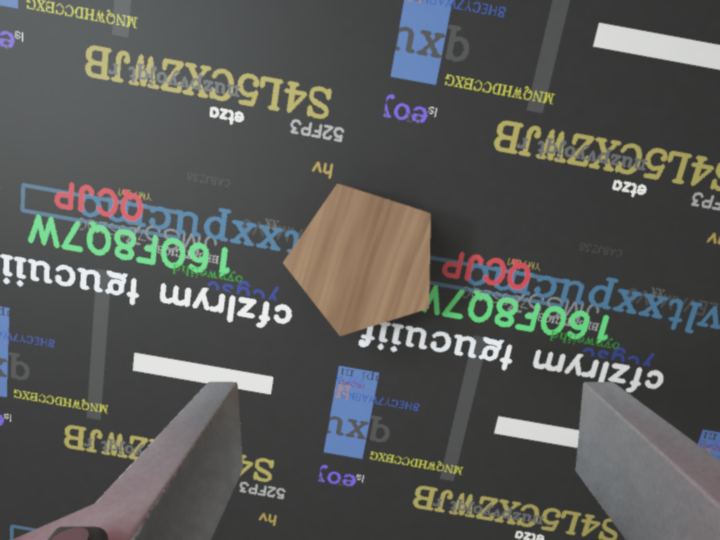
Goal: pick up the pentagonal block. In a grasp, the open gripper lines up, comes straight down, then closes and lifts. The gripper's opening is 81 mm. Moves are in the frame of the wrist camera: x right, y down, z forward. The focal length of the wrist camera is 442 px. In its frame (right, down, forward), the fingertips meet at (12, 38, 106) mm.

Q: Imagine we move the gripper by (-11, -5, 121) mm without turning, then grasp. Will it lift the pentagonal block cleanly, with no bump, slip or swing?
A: No

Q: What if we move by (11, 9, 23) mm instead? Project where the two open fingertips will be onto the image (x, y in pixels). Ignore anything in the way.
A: (298, 430) and (578, 431)

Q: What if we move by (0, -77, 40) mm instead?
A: (273, 153) and (518, 150)

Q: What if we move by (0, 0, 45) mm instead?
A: (275, 380) and (513, 380)

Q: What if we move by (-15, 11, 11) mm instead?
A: (196, 455) and (502, 456)

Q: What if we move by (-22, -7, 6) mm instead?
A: (162, 389) and (480, 390)

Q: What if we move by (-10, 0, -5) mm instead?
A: (191, 434) and (545, 435)
